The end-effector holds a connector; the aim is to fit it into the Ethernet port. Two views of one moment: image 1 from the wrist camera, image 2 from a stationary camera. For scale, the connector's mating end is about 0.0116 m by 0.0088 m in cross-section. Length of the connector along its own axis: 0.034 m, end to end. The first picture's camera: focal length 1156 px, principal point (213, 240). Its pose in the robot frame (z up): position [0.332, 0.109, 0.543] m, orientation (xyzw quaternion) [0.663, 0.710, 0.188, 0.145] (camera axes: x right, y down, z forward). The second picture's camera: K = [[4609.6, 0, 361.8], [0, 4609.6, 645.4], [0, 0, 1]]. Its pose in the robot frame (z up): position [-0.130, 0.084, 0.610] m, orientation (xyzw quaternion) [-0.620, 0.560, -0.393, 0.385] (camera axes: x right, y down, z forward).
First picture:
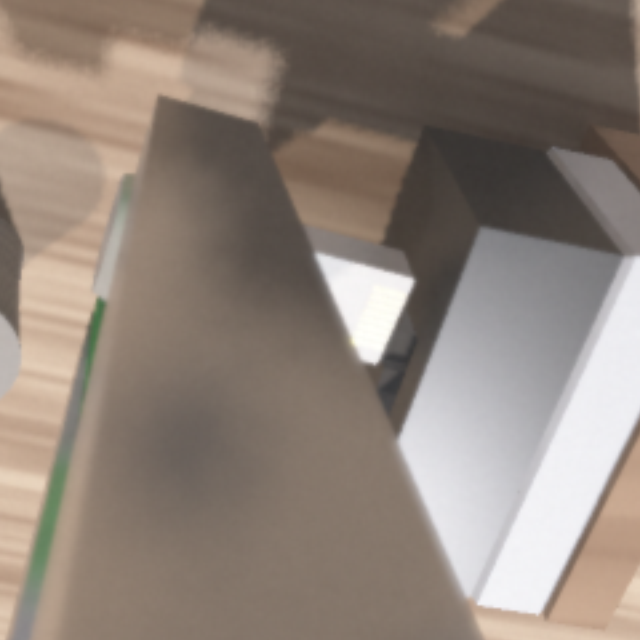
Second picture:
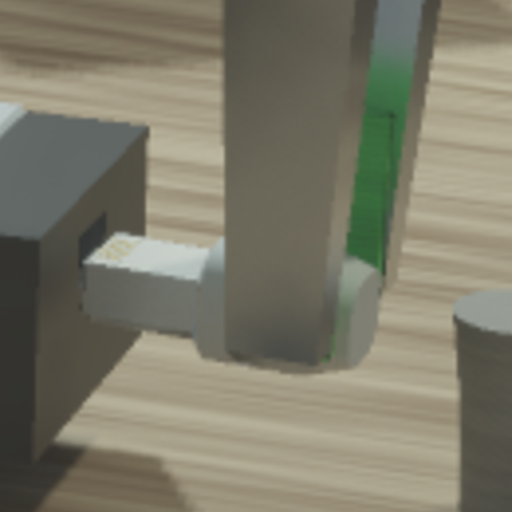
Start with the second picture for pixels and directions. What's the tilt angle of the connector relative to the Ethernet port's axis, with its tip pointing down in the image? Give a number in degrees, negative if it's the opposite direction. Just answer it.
-2
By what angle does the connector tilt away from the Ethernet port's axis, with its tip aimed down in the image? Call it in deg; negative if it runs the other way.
-2
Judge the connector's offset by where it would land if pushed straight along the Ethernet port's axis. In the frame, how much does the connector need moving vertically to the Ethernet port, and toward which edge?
2.6 mm, toward the top edge
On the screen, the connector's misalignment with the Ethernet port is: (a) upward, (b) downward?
(b) downward
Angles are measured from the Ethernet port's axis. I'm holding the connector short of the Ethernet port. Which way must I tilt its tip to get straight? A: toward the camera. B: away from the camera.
A
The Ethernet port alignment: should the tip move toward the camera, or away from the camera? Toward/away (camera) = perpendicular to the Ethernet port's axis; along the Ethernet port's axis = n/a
Away
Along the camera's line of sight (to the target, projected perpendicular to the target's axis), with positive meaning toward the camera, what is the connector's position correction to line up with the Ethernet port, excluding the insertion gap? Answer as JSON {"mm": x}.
{"mm": -7.1}
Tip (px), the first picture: (391, 308)
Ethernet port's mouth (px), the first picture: (396, 366)
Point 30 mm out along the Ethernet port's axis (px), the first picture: (147, 321)
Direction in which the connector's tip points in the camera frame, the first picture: [0.95, 0.26, 0.15]
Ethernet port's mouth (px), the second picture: (92, 250)
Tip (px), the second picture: (98, 272)
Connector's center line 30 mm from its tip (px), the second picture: (334, 313)
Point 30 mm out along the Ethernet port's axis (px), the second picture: (329, 280)
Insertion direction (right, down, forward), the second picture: [-0.97, -0.14, 0.18]
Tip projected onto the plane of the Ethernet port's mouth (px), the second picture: (74, 269)
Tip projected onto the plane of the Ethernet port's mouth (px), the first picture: (415, 312)
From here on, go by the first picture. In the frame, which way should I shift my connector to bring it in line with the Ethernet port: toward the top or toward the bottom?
bottom
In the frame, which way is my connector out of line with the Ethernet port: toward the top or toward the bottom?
top
